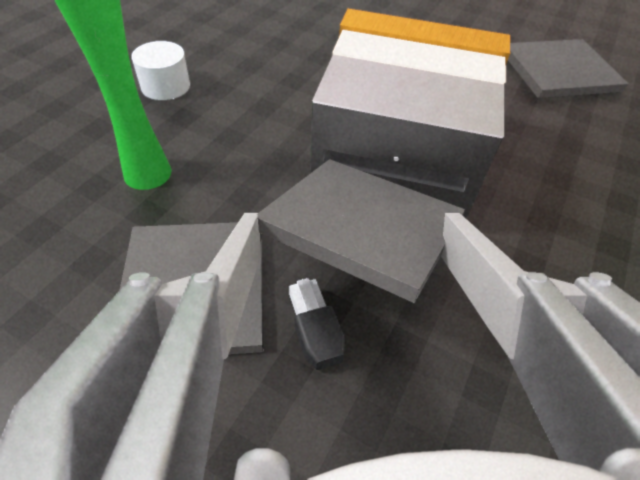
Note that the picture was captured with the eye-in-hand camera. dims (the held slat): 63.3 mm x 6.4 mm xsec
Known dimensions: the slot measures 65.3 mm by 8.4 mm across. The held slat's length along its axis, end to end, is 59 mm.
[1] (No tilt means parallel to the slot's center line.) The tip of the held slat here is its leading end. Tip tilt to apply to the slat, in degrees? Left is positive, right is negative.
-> +16°
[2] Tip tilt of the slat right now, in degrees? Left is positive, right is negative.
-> -16°
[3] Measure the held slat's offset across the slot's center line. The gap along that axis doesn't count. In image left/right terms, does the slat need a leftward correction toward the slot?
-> Yes
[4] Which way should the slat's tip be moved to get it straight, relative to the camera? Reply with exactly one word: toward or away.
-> toward
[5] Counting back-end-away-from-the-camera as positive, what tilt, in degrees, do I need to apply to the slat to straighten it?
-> 16 degrees
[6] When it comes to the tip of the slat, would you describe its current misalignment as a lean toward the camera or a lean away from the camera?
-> Away
